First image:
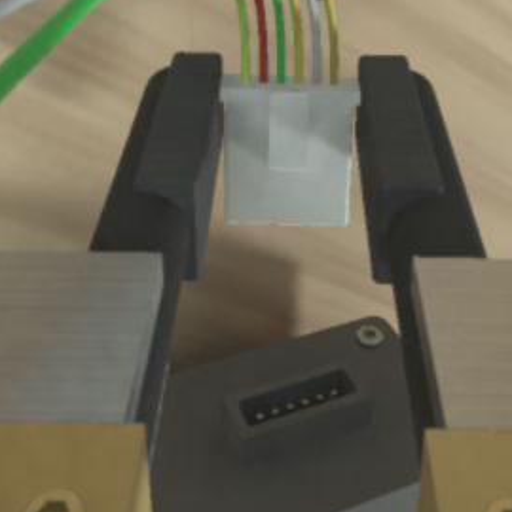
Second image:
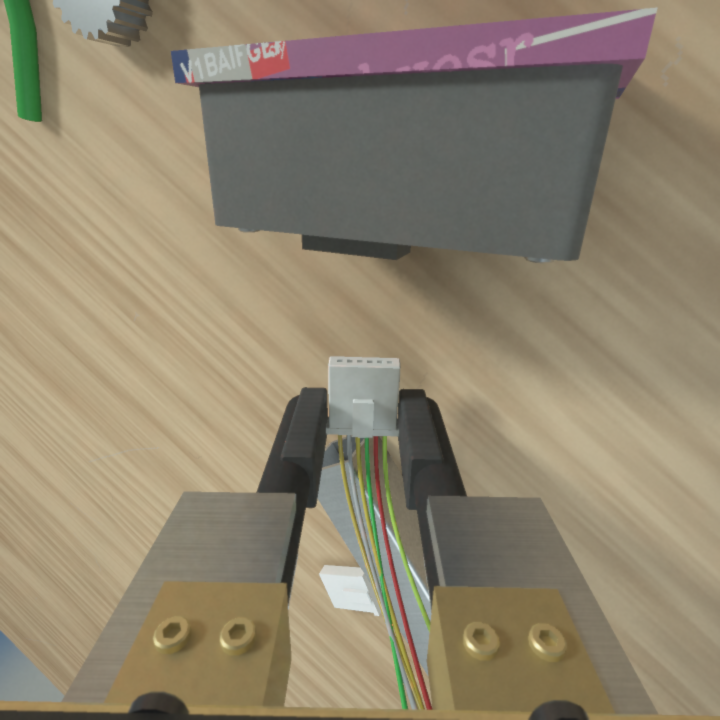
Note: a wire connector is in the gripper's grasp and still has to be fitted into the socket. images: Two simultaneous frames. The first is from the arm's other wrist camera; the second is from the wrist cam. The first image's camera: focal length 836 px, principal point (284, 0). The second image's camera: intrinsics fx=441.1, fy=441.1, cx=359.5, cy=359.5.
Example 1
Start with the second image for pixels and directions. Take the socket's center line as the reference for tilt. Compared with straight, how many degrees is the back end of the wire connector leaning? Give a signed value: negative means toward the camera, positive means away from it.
+3°

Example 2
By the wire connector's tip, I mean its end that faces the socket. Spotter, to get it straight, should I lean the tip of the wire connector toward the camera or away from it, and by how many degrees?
Away from the camera, 3°

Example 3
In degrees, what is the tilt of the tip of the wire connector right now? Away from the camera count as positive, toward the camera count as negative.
-3°

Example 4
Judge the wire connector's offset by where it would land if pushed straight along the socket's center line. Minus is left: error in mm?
2 mm

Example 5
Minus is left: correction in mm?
-2 mm

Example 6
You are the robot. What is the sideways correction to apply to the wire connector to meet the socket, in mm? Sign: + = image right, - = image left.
-2 mm

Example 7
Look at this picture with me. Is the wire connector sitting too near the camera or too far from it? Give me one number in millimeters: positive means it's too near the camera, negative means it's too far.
-5 mm

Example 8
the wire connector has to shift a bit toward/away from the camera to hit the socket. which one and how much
toward, 5 mm

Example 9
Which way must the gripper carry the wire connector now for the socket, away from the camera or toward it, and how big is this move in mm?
Toward the camera, 5 mm.
